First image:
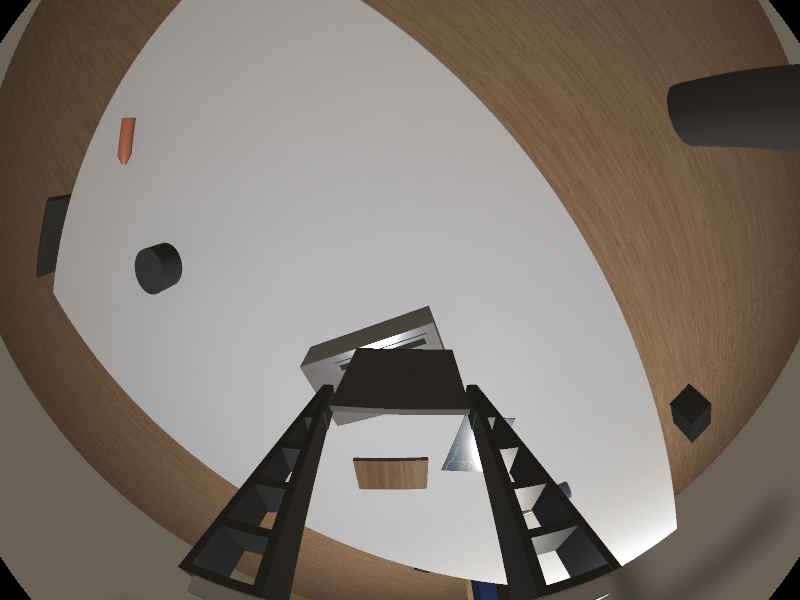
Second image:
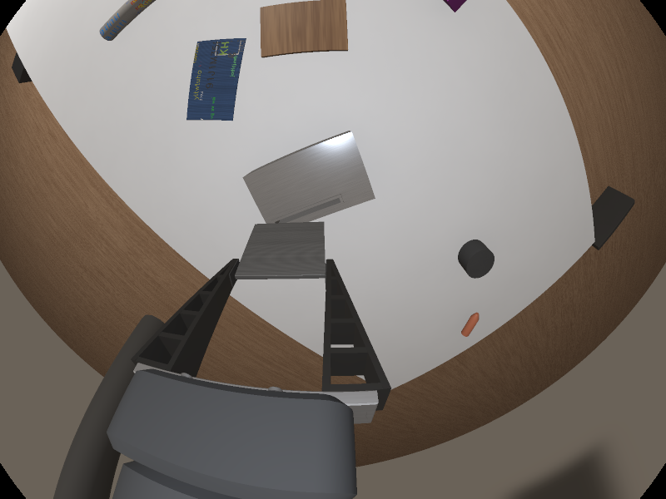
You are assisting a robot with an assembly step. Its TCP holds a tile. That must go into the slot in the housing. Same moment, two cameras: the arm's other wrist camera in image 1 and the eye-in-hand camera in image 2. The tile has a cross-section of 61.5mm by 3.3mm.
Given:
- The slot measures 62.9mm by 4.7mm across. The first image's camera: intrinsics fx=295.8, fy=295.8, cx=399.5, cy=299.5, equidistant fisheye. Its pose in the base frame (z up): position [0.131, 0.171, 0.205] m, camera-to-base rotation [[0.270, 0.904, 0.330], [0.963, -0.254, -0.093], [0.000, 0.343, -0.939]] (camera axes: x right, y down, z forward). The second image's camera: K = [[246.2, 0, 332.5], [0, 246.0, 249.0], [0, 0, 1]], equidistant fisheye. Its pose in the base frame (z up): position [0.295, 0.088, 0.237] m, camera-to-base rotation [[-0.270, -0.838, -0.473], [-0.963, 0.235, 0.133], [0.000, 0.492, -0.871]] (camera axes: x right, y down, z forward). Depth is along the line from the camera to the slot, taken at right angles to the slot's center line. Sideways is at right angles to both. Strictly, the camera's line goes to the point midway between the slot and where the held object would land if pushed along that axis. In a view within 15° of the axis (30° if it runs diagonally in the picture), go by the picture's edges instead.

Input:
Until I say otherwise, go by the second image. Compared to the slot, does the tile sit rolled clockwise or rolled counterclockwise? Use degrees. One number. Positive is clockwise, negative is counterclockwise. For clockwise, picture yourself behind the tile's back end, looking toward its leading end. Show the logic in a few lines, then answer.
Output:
Across its leading end, its midline runs from (255, 225) to (324, 223)
Matched to the slot, that would run from (259, 235) to (321, 212)
So it's rolled about 21° clockwise
So: 21
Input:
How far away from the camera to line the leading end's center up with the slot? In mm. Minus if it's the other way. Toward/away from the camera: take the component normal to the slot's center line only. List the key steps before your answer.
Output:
The second image: leading end at (289, 224), slot at (306, 212)
The first image: leading end at (404, 351), slot at (381, 355)
Let g be the gap along the axis, d the offset away from the second image's camera, and s the offset to the right in the second image
s ≈ -11.4 mm
In the second image it looks 14.1 mm out along the axis: 0.37 g + 0.93 d + 0.07 s = 14.1
In the first image it looks -4.1 mm out along the axis: 0.51 g - 0.83 d - 0.21 s = -4.1
Solving: g = 8.1 mm, d = 12.8 mm
So: -12.8
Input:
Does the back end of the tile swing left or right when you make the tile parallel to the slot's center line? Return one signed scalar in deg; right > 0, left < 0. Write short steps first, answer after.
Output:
Leading end at (289, 224)
50 mm back along its center line: (282, 260)
If it were straight, that would be at (277, 252)
The difference has a component of 6.0 px right
At about 1.41 px/mm, that's 6.0 / 1.41 = 4.3 mm
Its back end leans asin(4.3 / 50) = 5° that way, so its leading end points left
So: -5
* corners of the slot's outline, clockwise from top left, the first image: (339, 365), (424, 337), (426, 343), (341, 370)
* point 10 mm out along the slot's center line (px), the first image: (380, 363)
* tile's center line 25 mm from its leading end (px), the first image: (402, 368)
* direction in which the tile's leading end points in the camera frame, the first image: [0.05, -0.22, 0.97]
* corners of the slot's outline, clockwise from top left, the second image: (274, 222), (339, 197), (340, 202), (276, 226)
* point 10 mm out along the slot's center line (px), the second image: (305, 216)
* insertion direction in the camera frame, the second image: [0.00, -0.49, 0.87]
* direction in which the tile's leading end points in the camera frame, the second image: [-0.05, -0.59, 0.80]
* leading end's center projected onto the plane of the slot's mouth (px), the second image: (290, 220)
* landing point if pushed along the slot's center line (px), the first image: (404, 345)
